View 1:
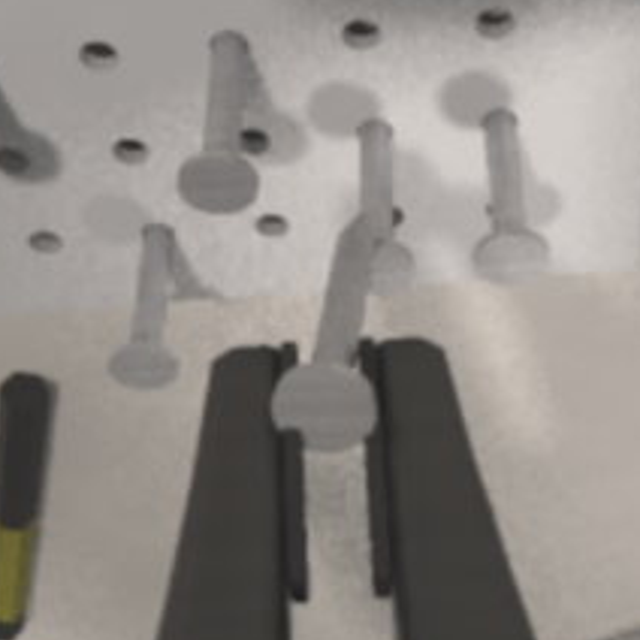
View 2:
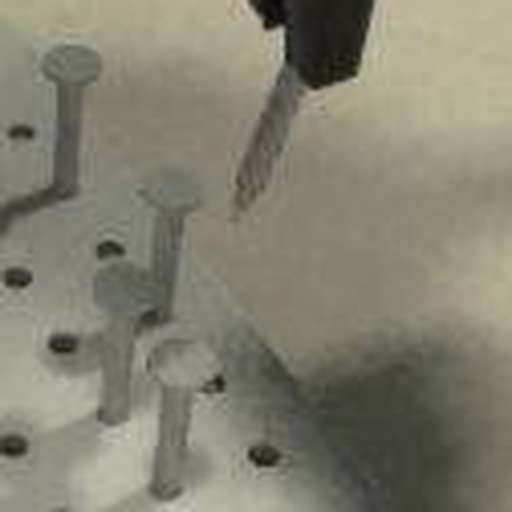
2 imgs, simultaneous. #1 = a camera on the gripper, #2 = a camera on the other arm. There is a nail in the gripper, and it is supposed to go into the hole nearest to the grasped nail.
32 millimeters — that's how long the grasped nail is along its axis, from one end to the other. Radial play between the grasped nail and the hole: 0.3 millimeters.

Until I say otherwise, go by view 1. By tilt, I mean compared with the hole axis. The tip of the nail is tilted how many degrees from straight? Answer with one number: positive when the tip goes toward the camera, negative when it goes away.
-18°
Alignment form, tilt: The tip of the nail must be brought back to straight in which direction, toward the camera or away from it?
The tip must be brought back 18° toward the camera.
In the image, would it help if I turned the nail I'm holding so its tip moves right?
No
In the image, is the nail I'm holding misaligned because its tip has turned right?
Yes
